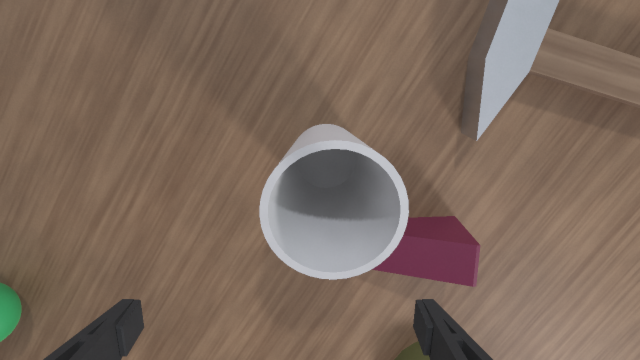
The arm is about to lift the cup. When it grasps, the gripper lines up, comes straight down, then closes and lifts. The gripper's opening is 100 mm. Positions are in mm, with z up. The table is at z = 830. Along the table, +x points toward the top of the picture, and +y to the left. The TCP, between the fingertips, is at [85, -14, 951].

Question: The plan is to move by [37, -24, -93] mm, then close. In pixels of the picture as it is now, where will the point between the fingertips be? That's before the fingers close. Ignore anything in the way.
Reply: [332, 154]

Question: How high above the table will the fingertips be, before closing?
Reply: 28 mm

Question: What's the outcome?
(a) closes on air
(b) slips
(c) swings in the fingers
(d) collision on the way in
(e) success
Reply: e

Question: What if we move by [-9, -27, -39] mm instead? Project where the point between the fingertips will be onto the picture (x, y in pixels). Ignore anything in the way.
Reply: [343, 278]

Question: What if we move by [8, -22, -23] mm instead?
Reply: [336, 262]

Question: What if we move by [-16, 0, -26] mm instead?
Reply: [284, 307]
